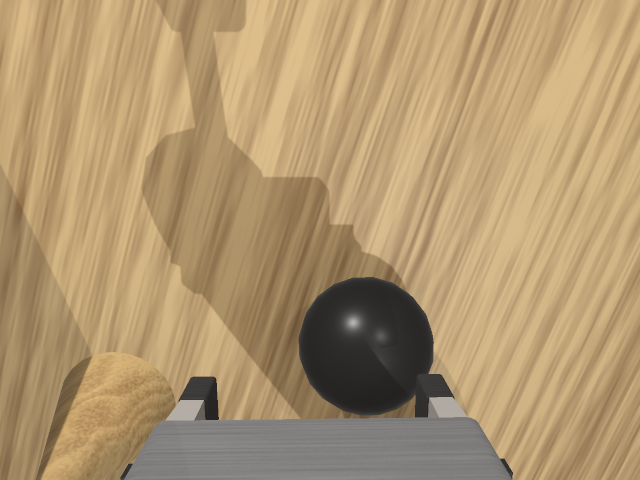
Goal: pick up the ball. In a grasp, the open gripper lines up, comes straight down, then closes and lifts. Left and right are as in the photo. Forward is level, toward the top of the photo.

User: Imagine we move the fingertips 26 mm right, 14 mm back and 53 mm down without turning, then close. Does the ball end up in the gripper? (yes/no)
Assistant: no
